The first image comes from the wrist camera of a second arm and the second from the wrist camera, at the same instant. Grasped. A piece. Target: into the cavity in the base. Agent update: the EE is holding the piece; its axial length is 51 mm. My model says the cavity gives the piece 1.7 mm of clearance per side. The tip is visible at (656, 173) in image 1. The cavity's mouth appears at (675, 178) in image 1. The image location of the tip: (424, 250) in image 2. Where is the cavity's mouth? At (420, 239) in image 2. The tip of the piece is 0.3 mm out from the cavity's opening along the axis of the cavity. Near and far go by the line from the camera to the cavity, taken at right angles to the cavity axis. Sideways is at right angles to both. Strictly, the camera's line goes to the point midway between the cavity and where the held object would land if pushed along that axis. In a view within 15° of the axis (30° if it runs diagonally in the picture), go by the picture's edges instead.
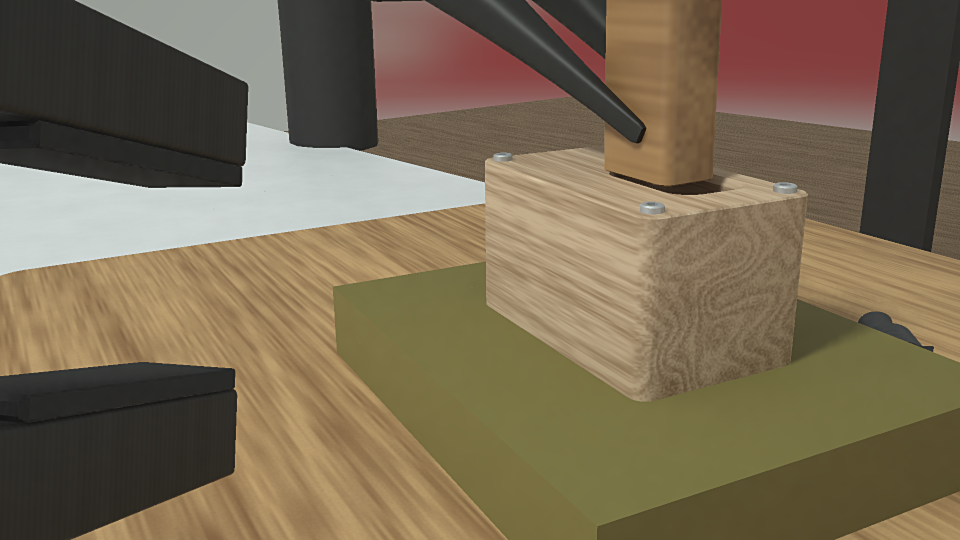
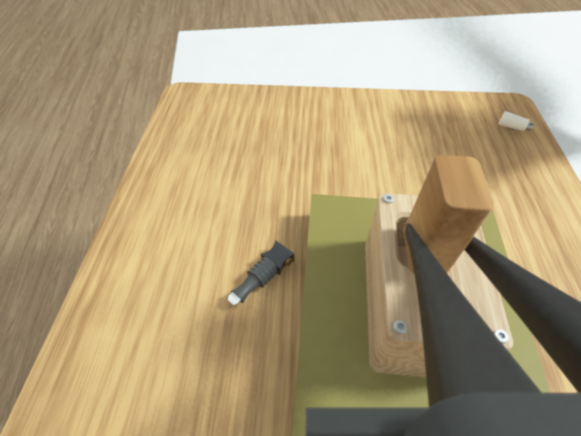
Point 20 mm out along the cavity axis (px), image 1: (679, 107)
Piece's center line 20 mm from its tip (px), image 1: (659, 103)
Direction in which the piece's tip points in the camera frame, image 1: [0.03, 0.95, 0.32]
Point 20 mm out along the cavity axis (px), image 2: (431, 215)
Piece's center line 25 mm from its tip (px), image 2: (441, 220)
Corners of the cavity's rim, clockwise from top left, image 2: (395, 213), (437, 216), (447, 269), (401, 265)
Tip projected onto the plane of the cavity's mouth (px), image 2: (424, 250)
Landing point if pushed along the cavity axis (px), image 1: (656, 174)
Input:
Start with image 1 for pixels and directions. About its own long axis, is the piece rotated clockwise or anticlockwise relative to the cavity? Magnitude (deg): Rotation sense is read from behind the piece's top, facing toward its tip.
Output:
1 deg anticlockwise
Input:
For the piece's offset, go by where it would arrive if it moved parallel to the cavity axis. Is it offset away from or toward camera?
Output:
Away
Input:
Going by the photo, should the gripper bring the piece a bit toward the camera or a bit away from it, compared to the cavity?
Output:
A bit toward the camera, 4.5 mm.
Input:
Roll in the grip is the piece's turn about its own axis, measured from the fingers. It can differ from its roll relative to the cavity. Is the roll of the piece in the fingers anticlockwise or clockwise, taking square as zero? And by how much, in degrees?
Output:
4 deg clockwise
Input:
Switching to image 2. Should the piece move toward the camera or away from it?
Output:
away
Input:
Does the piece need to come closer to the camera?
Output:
No.
